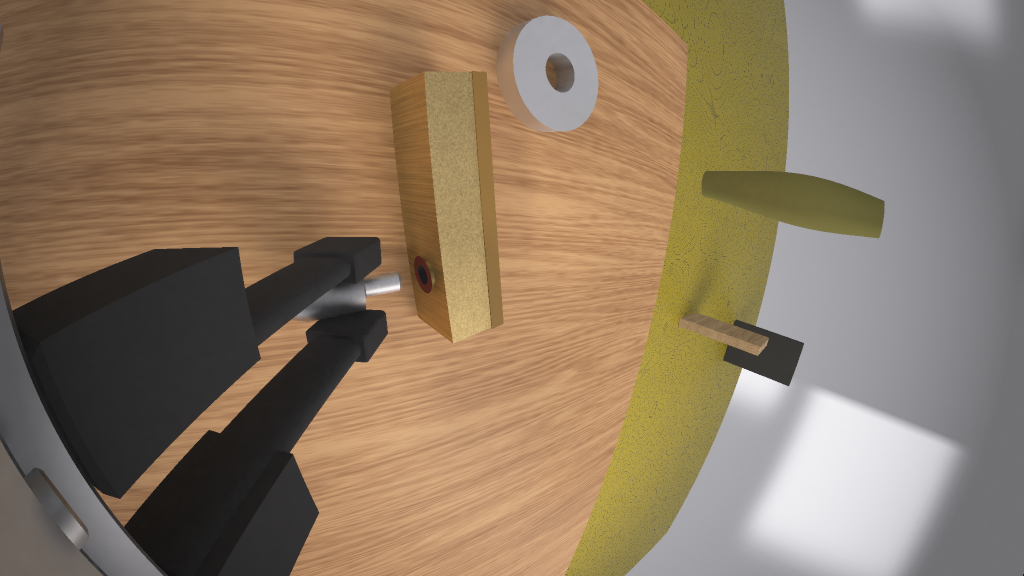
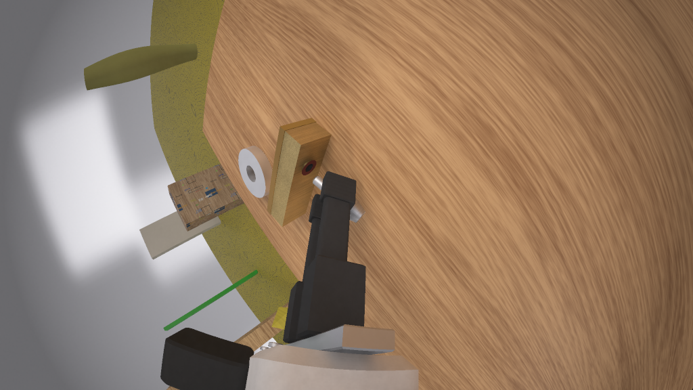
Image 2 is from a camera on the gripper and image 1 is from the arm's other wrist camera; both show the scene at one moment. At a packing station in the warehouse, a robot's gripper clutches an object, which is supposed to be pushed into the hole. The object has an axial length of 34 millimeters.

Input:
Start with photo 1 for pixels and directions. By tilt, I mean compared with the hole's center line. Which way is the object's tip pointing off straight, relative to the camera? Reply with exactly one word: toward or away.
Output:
toward
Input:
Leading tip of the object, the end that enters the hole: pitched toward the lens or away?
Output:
Toward the lens
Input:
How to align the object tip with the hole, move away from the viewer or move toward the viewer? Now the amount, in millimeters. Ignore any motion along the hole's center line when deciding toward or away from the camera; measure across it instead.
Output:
Away, 2 mm
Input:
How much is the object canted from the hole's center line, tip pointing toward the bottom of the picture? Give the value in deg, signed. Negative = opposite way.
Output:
7
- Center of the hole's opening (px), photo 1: [422, 274]
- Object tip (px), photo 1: [400, 280]
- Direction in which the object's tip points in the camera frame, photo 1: [0.85, -0.17, 0.49]
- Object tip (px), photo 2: [314, 178]
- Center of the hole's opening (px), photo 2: [309, 167]
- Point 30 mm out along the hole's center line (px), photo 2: [345, 201]
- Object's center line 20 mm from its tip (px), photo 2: [341, 201]
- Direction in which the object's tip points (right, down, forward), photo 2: [-0.76, -0.63, 0.17]
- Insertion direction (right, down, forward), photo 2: [-0.70, -0.64, 0.32]
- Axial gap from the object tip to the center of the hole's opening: 8 mm
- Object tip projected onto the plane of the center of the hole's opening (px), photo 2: [306, 170]
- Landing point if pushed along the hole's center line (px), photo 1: [425, 272]
